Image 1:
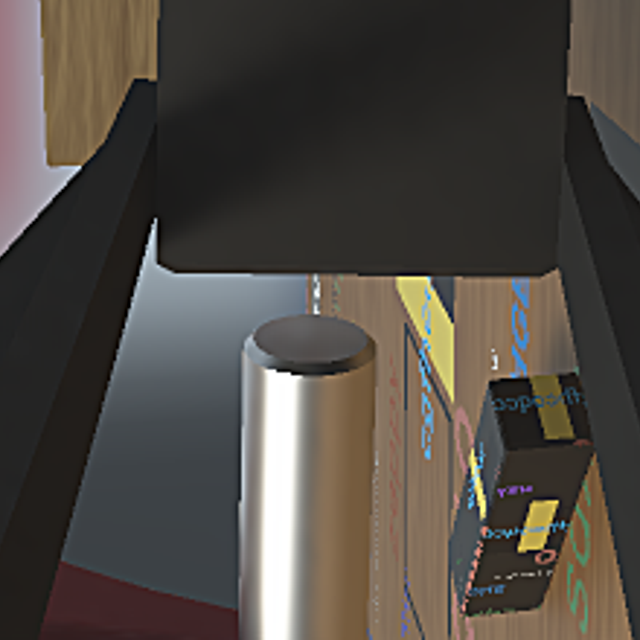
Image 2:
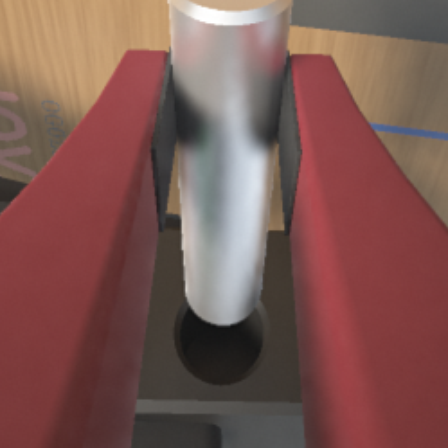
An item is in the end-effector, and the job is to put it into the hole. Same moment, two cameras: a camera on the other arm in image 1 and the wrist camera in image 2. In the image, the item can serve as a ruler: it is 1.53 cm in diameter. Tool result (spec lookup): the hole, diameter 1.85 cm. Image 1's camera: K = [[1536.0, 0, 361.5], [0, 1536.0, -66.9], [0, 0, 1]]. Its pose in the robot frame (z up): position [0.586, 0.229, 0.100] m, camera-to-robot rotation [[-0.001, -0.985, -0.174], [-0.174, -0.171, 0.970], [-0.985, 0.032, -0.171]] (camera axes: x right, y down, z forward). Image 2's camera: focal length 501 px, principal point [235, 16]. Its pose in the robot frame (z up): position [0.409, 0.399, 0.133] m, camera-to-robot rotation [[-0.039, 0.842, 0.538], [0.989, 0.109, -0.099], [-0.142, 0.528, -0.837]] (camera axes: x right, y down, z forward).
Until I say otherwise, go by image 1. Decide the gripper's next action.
It's lined up and straight, so guide it straight in.
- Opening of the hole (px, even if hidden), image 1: [305, 205]
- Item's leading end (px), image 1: [310, 337]
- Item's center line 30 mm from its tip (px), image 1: [304, 578]
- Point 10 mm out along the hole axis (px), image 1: [303, 290]
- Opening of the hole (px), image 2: [222, 328]
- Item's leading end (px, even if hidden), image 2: [223, 286]
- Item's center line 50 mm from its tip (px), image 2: [227, 109]
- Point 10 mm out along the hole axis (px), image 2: [222, 306]
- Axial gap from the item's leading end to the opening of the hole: 15.8 mm
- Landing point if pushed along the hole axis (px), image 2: [222, 324]
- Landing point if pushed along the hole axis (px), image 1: [314, 205]
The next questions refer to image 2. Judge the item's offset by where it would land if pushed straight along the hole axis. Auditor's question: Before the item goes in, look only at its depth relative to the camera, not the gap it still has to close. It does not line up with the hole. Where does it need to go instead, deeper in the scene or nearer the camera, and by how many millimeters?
Nearer the camera, 1.0 mm
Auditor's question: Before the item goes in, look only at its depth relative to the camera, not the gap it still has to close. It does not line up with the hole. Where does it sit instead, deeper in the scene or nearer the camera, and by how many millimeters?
Deeper in the scene, 1.0 mm
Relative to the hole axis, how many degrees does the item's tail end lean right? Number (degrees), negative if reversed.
0.1
